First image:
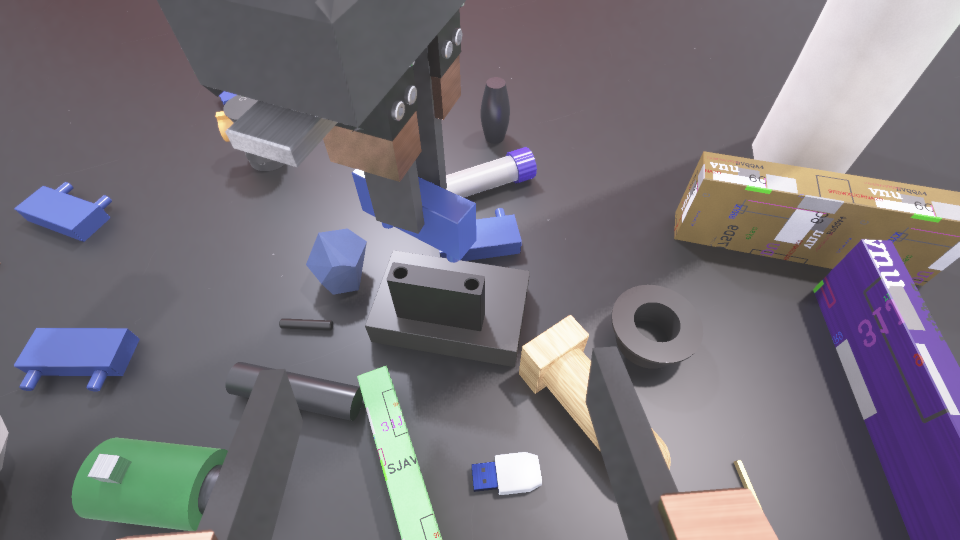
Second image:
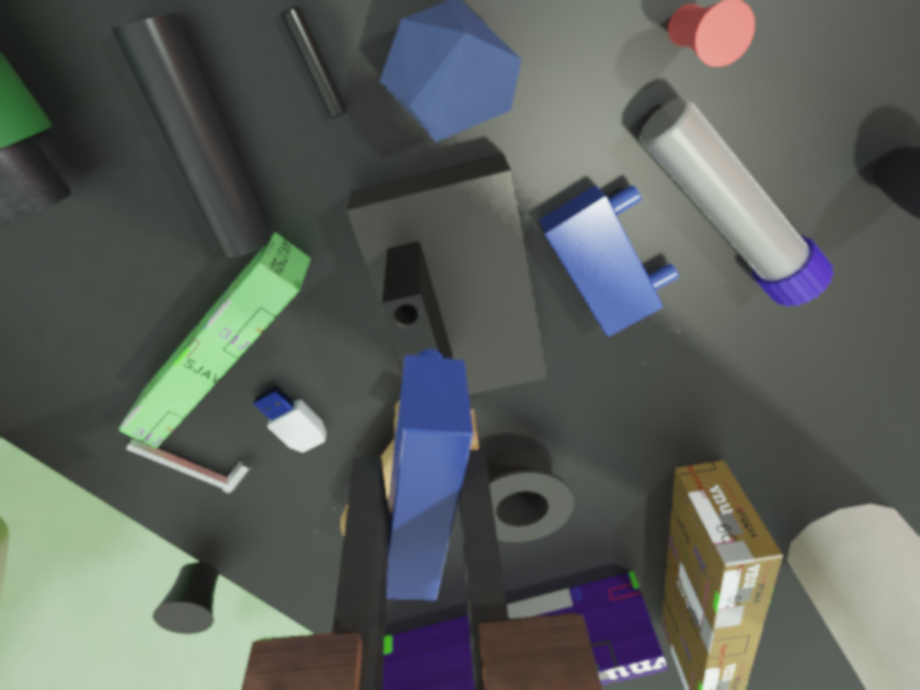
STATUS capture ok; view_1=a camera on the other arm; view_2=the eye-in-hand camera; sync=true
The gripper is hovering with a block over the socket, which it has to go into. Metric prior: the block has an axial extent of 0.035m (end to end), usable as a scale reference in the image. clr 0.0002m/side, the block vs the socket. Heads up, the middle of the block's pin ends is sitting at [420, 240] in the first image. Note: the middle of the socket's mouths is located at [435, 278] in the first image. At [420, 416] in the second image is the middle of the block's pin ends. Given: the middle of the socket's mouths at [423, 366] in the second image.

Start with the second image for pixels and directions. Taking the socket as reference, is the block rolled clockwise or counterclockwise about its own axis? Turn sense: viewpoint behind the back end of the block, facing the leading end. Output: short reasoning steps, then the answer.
Across its leading end, its midline runs from [408, 415] to [432, 417]
Matched to the socket, that would run from [409, 419] to [432, 413]
So it's rolled about 22° clockwise
Answer: Clockwise

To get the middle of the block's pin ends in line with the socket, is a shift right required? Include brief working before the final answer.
Leading end at [420, 416], socket at [423, 366]
Gap along the axis ≈ 28.8 mm
Pushed straight in, it lands at [419, 353]
Its miss has a component of 3.1 px left
Scale that way ≈ 3.3 px/mm
Offset = 3.1 / 3.3 = 0.9 mm
Answer: Yes

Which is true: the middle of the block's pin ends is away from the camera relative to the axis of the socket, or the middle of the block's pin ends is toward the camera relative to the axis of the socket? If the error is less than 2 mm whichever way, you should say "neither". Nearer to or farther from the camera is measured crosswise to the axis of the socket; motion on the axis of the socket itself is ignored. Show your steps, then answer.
The second image: leading end at [420, 416], socket at [423, 366]
The first image: leading end at [420, 240], socket at [435, 278]
Let g be the gap along the axis, d the offset away from the second image's camera, and s the offset to the right in the second image
s ≈ -0.9 mm
In the second image it looks 13.1 mm out along the axis: 0.59 g + 0.81 d = 13.1
In the first image it looks 18.1 mm out along the axis: 0.57 g - 0.46 d + 0.68 s = 18.1
Solving: g = 28.9 mm, d = -4.9 mm
Answer: Toward

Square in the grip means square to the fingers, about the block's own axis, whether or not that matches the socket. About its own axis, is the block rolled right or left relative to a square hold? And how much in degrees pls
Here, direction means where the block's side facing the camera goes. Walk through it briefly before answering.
Across its leading end, its midline runs from [408, 415] to [432, 417]
Square in the fingers, that would run from [408, 417] to [432, 415]
So it's rolled about 10° right
Answer: Right, 10°
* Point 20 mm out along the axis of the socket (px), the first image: [432, 254]
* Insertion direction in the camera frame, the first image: [0.01, 0.59, 0.81]
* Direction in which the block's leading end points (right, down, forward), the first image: [0.01, 0.59, 0.81]
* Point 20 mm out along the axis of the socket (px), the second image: [424, 408]
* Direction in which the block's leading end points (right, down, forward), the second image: [-0.07, -0.56, 0.83]
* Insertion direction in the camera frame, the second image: [-0.07, -0.56, 0.83]
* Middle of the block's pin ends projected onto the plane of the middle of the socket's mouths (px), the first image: [426, 276]
